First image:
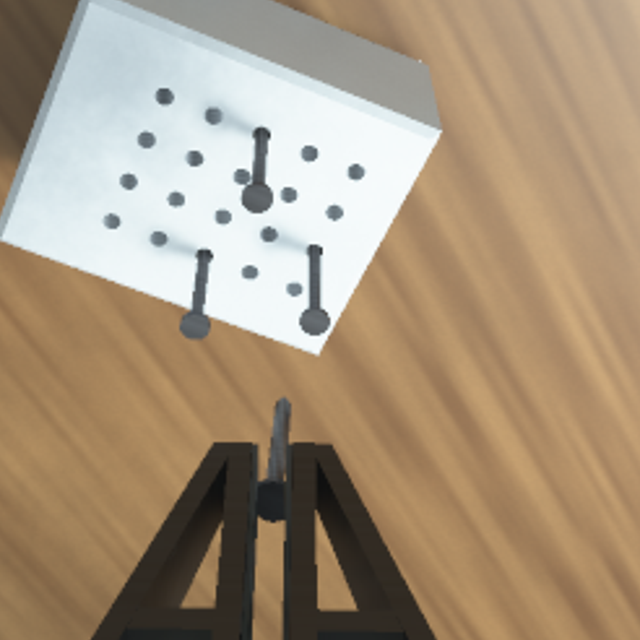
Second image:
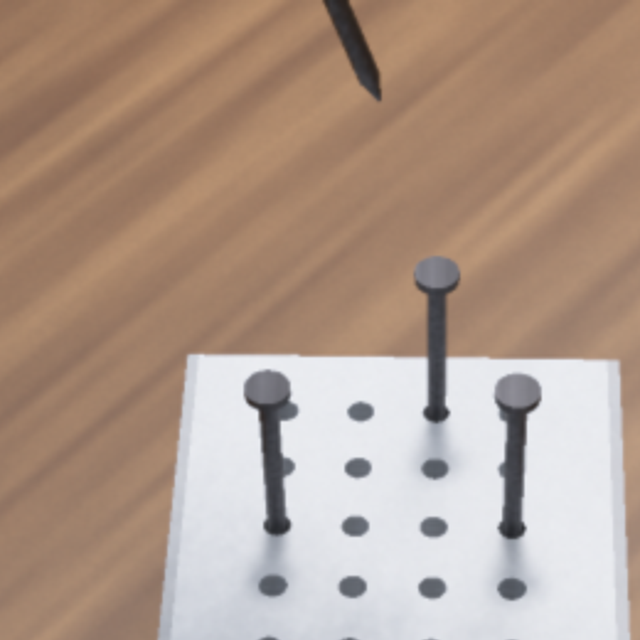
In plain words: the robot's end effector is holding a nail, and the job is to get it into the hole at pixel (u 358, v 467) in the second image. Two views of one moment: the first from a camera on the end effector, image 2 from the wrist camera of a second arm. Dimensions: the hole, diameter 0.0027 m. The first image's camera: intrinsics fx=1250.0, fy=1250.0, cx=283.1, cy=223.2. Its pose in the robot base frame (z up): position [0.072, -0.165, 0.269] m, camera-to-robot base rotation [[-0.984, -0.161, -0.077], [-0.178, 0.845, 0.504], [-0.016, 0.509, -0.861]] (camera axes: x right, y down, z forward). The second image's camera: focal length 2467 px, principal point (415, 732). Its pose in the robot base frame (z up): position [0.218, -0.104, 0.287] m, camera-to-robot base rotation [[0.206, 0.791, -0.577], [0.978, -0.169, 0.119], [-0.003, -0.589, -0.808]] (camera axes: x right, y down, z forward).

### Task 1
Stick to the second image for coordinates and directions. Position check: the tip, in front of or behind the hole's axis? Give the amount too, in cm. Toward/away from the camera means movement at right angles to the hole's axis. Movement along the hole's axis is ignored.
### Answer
behind, 0.11 cm
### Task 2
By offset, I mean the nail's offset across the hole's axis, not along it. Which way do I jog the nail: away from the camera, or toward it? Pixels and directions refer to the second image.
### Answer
toward
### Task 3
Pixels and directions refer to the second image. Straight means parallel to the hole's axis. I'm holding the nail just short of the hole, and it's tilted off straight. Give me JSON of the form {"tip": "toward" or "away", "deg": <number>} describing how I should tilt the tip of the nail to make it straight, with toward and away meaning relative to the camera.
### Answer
{"tip": "toward", "deg": 8}
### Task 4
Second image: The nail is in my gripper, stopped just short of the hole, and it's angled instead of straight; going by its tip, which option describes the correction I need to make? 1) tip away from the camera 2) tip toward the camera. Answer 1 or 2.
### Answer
2
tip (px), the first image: (284, 397)
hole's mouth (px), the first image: (288, 194)
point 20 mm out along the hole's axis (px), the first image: (286, 268)
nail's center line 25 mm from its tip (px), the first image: (274, 487)
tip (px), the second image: (379, 100)
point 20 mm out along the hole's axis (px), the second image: (353, 318)
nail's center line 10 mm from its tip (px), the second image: (343, 17)
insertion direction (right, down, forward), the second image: [0.00, 0.59, 0.81]
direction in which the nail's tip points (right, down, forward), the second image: [0.28, 0.45, 0.85]
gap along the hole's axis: 4.38 cm
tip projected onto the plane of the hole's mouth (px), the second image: (386, 459)
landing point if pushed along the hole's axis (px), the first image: (288, 212)
